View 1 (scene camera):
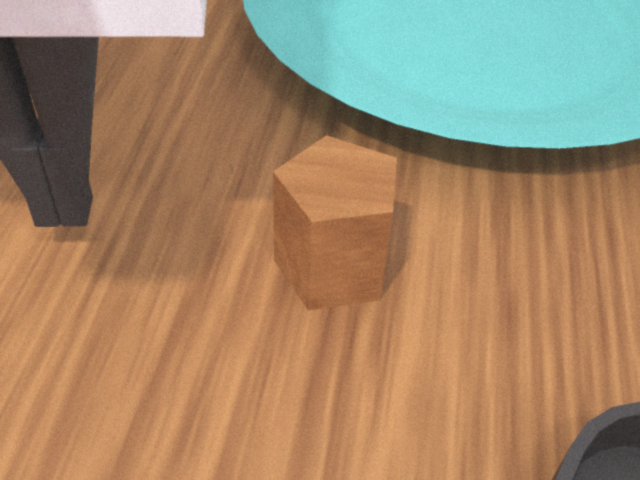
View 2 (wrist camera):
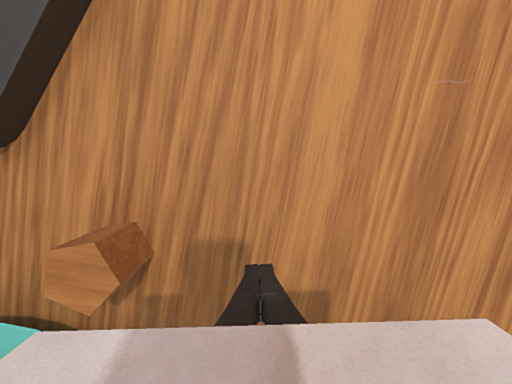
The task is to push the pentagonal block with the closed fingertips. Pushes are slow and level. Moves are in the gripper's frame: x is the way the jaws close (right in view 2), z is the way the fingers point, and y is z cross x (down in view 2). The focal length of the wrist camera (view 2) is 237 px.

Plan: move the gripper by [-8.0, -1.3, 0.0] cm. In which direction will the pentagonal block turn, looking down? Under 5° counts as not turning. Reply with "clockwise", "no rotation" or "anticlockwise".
no rotation
